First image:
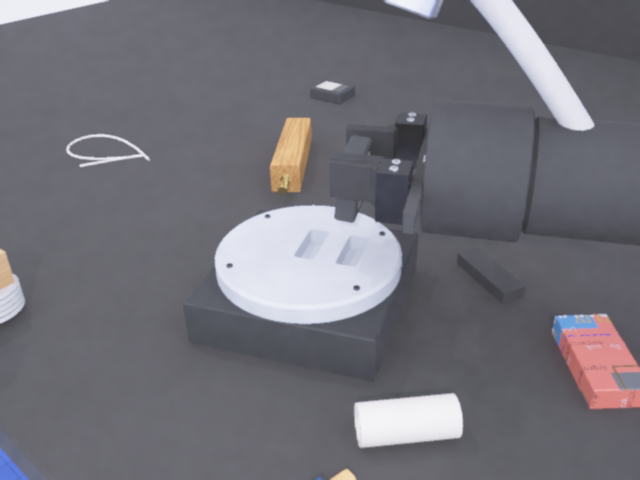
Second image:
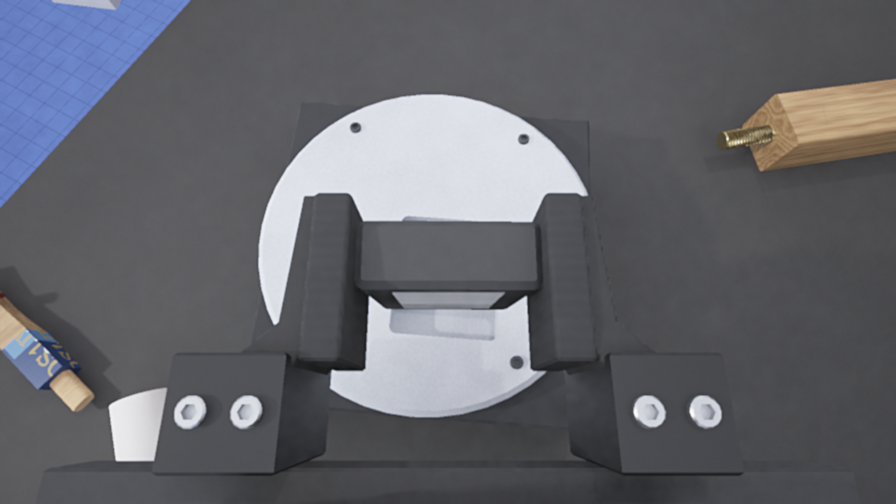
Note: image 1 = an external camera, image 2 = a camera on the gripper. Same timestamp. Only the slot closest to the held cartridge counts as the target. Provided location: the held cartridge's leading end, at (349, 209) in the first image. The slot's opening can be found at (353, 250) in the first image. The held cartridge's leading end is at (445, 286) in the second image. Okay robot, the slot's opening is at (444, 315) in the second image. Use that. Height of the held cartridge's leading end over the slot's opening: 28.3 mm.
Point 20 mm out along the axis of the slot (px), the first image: (353, 222)
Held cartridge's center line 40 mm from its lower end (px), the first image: (356, 147)
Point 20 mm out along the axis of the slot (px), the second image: (443, 302)
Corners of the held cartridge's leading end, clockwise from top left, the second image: (388, 267), (503, 268), (504, 304), (386, 304)
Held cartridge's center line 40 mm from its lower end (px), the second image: (449, 253)
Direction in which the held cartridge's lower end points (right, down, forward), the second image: [-0.02, 0.21, 0.98]
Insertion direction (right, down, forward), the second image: [0.00, 0.31, 0.95]
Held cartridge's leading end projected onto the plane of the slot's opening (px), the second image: (446, 307)
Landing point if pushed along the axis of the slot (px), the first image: (349, 249)
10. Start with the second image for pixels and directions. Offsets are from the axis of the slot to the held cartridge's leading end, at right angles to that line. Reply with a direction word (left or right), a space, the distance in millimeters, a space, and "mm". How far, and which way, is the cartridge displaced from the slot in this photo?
right 0.7 mm
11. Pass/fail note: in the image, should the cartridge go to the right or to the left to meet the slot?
To the left
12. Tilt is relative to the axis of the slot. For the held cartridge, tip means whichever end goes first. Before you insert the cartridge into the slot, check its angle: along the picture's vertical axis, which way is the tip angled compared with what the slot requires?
Up
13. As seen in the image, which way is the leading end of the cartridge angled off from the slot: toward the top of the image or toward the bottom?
top
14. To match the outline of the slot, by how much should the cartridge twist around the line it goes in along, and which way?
Clockwise, 5°.
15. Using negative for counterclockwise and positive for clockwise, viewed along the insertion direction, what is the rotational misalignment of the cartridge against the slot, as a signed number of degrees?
-5°
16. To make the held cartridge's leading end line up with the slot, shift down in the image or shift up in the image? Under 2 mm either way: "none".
Down
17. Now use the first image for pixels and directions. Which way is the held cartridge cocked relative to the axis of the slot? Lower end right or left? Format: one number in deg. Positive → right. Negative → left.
-6
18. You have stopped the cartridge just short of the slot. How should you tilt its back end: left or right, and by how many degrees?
Left, 6°
